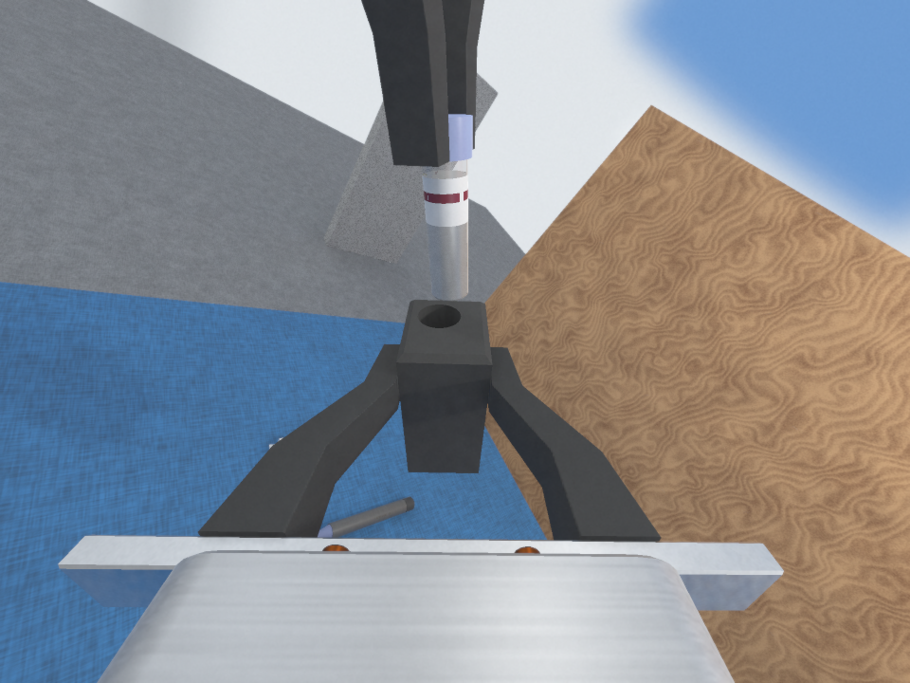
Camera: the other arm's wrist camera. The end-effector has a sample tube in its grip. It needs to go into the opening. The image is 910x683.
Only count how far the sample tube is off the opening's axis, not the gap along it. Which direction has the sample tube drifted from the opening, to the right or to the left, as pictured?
It has drifted to the right.
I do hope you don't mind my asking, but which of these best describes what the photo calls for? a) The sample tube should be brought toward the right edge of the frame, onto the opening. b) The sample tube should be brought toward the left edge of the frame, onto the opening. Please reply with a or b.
b
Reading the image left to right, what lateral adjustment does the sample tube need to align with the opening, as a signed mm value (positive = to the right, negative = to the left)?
-4 mm
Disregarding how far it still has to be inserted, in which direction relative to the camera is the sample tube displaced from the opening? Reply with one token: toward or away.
toward
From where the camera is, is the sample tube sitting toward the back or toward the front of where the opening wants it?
front
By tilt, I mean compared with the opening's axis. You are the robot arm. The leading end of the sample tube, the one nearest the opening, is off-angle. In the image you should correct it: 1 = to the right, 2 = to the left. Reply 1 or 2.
2
